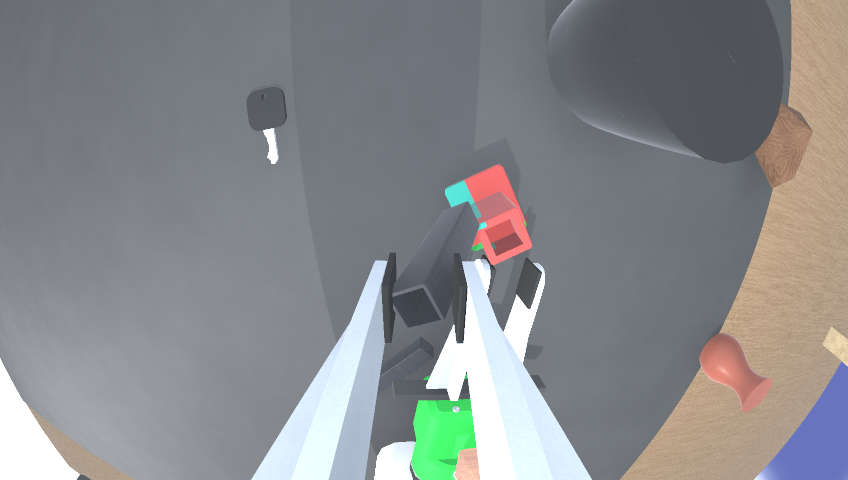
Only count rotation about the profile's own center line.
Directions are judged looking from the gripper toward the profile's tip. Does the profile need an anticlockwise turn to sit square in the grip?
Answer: no
